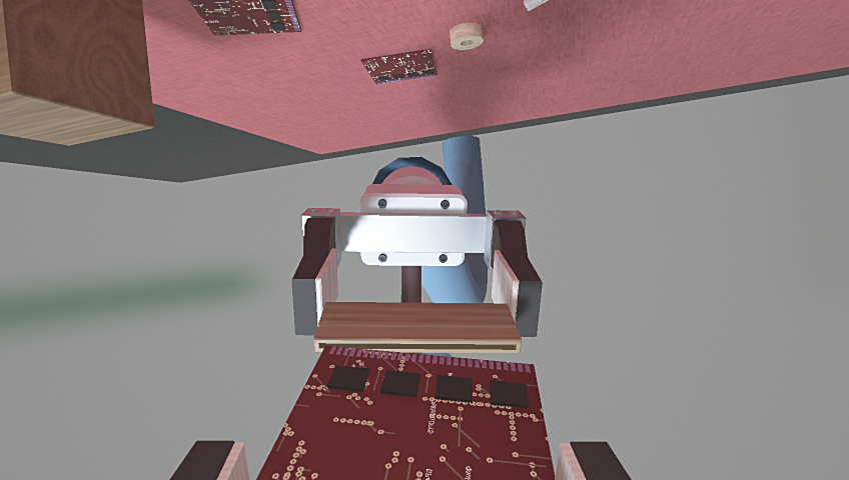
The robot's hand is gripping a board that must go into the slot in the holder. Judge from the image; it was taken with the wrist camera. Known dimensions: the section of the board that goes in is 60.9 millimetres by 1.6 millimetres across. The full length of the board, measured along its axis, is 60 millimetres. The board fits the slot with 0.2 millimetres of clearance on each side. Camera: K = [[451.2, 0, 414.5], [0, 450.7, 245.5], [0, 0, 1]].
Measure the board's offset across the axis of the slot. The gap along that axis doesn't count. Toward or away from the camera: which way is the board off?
Toward the camera
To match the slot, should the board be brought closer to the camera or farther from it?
Farther
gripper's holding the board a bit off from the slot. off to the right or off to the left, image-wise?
to the right
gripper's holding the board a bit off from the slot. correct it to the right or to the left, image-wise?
to the left
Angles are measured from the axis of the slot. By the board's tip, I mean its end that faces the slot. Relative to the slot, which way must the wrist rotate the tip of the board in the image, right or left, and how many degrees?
Left, 8 degrees
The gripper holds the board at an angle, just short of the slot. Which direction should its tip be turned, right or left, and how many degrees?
Left, 8 degrees
